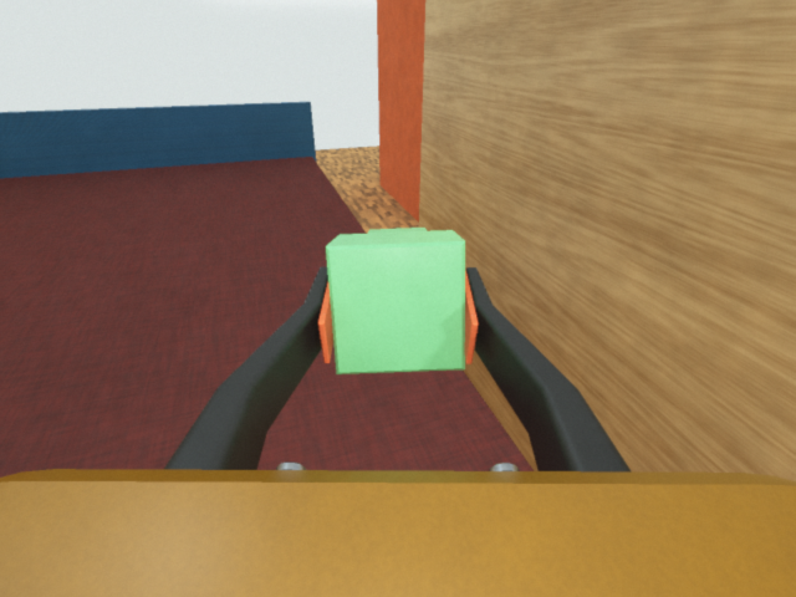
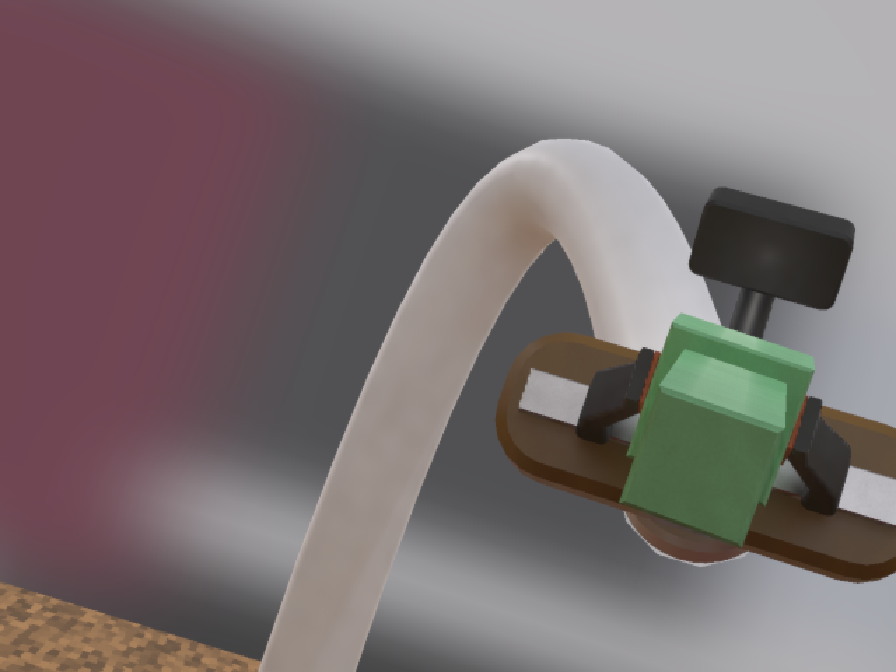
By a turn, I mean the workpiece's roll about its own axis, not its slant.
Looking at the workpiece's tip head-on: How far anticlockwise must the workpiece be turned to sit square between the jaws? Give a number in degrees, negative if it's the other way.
3
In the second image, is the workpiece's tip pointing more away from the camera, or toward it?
toward
